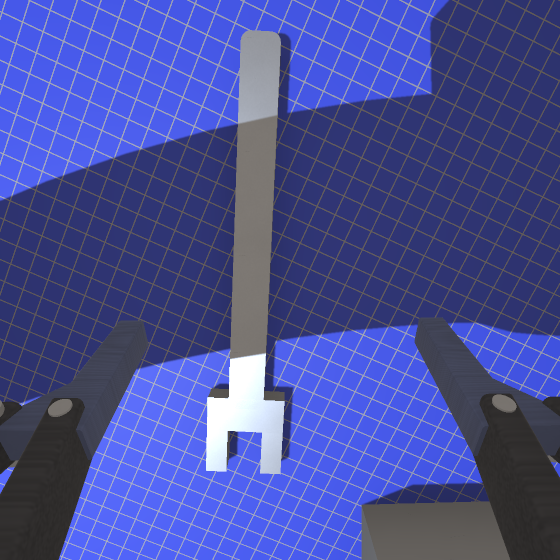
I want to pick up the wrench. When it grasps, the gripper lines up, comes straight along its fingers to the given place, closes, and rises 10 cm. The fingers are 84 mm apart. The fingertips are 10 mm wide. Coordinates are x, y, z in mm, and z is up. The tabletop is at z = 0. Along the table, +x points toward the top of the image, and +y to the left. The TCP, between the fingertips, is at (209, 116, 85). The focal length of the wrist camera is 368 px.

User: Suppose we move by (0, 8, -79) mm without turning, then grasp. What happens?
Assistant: It's held firmly, and lifts cleanly.

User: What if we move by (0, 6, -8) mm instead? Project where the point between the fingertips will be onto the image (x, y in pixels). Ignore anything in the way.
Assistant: (263, 325)

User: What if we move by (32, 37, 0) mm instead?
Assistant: (156, 228)
